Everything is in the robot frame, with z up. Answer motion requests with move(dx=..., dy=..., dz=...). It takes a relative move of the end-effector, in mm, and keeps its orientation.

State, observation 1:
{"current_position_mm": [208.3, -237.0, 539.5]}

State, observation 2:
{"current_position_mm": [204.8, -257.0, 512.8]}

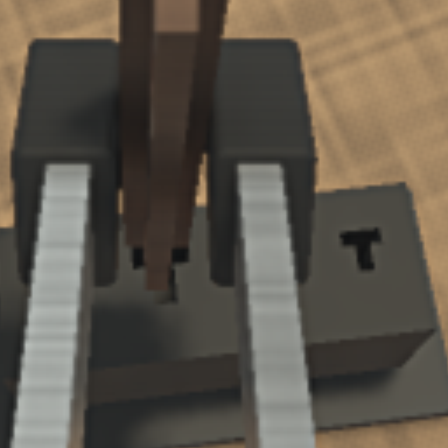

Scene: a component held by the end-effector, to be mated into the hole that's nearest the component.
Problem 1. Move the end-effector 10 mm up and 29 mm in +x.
move(dx=29.0, dy=0.0, dz=10.0)
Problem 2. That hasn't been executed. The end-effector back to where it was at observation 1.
move(dx=3.5, dy=20.0, dz=26.7)
